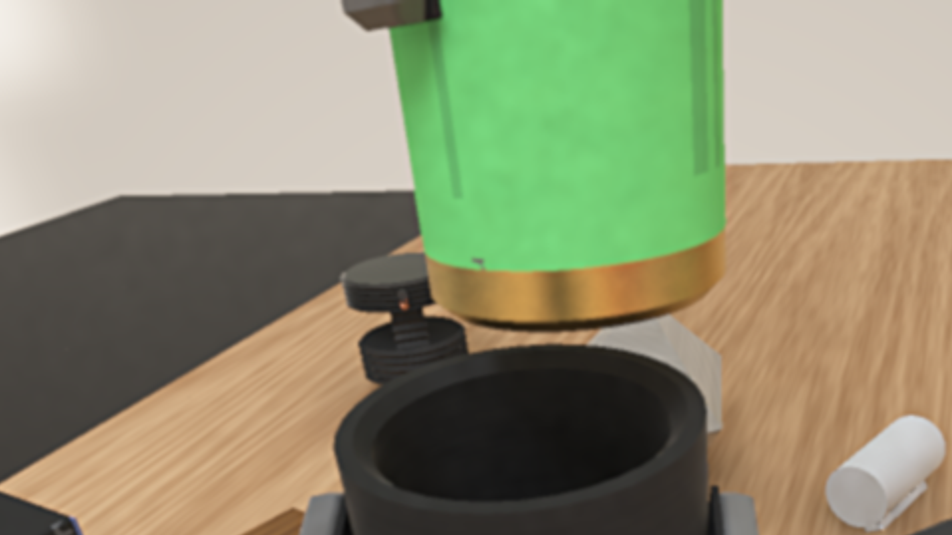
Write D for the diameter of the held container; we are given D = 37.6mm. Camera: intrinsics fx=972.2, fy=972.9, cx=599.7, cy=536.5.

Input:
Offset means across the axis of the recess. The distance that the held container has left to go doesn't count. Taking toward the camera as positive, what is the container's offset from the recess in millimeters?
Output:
-9 mm
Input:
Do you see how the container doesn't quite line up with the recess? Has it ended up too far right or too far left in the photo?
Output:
It's ended up too far right.
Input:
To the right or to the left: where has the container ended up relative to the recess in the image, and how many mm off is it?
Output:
To the right, 9 mm
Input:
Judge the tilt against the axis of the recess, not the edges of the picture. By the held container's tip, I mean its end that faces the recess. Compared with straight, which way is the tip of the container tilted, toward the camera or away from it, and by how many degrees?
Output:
Toward the camera, 4°
